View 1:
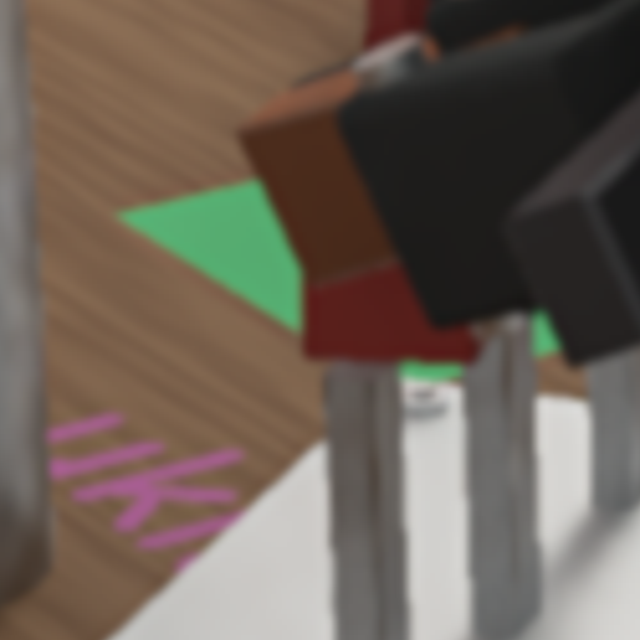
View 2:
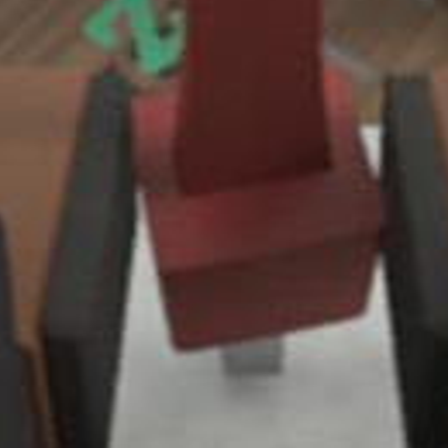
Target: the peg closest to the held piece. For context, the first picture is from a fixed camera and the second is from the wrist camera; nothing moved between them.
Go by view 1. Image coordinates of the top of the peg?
[362, 364]
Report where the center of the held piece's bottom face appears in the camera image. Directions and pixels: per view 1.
[407, 325]
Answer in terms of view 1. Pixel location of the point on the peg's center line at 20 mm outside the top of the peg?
[351, 79]
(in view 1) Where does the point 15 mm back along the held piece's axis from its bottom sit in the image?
[400, 111]
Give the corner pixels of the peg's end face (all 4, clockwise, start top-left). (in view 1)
[319, 376], [352, 345], [405, 352], [372, 383]
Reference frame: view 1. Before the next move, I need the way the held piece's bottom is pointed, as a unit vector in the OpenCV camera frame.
[0.01, 0.96, 0.29]
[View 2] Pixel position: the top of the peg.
[251, 237]
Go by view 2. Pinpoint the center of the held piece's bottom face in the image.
[253, 262]
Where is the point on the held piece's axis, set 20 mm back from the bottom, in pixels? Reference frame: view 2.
[252, 125]
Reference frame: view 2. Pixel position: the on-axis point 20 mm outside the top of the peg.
[249, 102]
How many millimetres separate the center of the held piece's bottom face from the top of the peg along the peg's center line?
3.1 mm
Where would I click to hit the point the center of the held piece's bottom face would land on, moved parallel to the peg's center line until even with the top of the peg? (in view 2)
[253, 278]
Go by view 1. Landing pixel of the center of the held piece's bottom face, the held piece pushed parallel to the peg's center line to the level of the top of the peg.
[409, 369]
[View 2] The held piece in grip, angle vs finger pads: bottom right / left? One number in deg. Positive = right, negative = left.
0
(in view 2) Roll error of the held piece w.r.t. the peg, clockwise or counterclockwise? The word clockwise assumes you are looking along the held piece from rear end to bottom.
counterclockwise
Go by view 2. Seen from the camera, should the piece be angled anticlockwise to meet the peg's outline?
No
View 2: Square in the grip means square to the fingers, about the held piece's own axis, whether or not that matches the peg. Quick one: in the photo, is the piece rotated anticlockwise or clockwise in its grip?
It's rotated anticlockwise in its grip.
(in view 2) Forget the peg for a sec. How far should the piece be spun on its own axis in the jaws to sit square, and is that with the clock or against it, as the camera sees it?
12 degrees with the clock
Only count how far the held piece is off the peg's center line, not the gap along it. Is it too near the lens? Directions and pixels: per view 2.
Yes
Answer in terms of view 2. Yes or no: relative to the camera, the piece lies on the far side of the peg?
No
